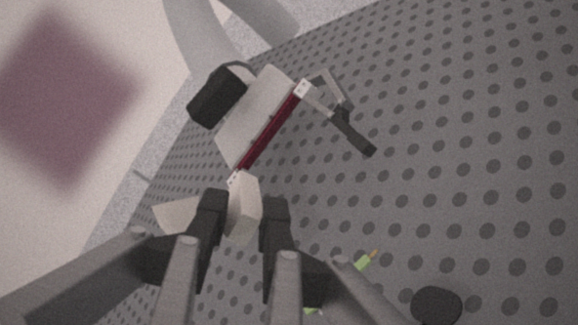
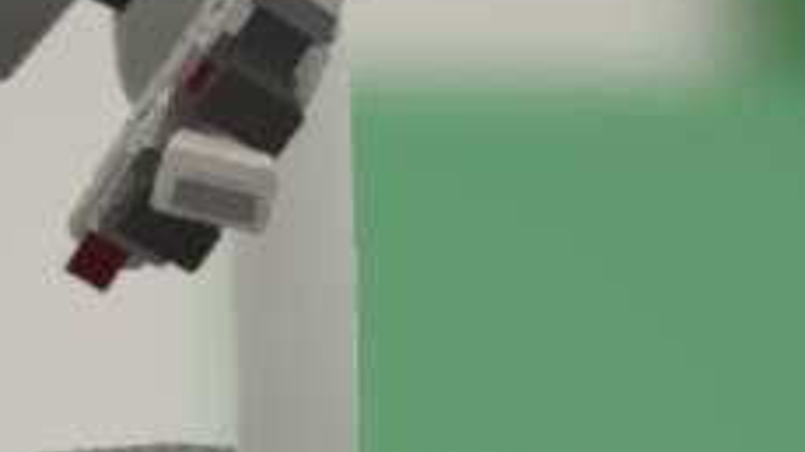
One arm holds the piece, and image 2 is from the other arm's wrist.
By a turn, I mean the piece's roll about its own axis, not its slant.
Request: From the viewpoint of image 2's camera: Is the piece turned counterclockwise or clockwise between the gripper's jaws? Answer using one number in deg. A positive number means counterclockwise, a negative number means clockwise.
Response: 19
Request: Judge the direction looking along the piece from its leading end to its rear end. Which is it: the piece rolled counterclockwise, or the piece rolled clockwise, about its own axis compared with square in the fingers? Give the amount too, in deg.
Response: counterclockwise, 19°
